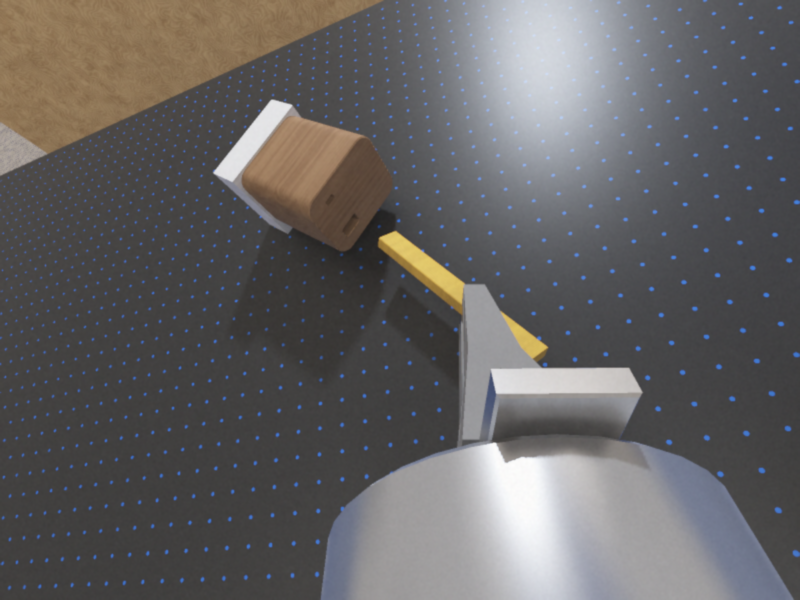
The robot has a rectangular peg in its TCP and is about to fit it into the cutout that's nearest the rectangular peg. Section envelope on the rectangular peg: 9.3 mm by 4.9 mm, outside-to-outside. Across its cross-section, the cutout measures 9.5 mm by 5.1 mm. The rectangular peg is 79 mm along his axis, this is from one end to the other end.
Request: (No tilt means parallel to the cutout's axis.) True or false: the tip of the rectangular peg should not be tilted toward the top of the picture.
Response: True
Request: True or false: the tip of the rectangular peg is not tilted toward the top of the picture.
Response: False
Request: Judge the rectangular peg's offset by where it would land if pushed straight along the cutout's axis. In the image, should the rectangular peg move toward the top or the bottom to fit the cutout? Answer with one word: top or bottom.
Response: bottom
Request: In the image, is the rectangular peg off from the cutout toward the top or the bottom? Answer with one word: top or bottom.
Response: top
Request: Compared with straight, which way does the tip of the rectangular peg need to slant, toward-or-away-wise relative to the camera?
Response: Toward the camera
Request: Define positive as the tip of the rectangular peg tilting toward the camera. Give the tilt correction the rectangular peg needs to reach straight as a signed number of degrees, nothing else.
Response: 3.1
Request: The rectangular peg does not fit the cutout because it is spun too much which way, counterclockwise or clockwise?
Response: clockwise
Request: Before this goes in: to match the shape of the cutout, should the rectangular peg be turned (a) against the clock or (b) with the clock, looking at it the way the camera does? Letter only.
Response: a
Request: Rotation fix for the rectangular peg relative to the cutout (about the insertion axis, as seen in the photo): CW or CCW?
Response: CCW
